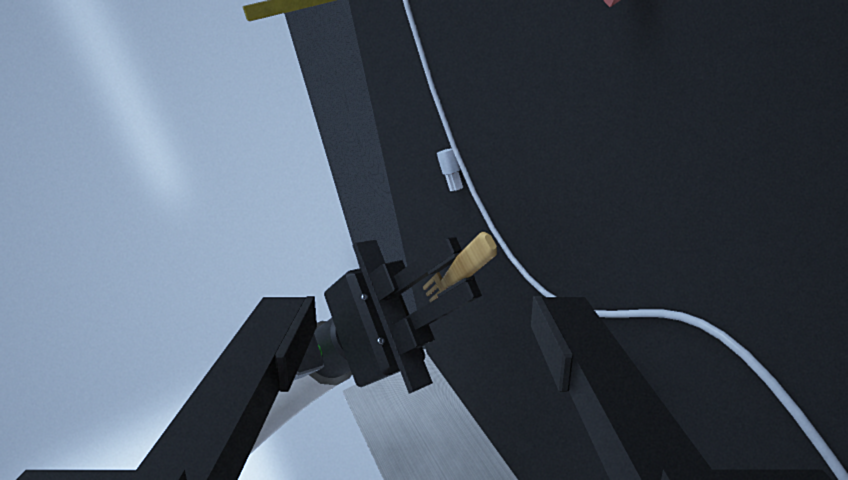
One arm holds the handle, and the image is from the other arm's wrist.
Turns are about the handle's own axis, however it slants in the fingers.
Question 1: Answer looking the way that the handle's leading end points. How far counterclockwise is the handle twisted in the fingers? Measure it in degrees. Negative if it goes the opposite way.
-4.5
